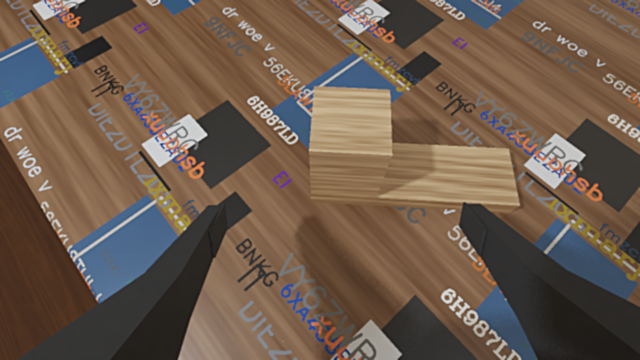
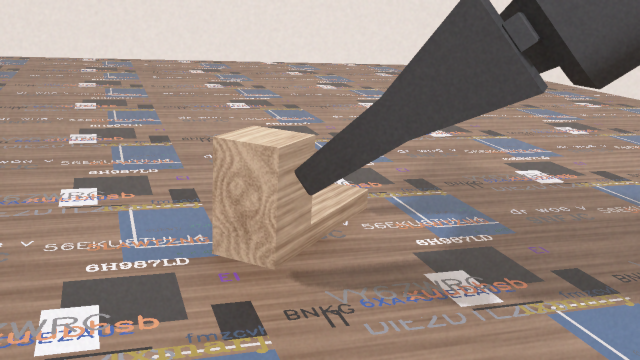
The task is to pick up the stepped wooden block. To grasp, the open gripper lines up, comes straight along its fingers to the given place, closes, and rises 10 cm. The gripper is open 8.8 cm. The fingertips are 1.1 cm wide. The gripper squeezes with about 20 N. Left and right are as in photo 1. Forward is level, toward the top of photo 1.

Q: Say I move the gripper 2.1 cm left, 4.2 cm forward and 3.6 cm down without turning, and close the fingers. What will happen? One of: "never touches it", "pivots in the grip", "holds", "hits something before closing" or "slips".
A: holds
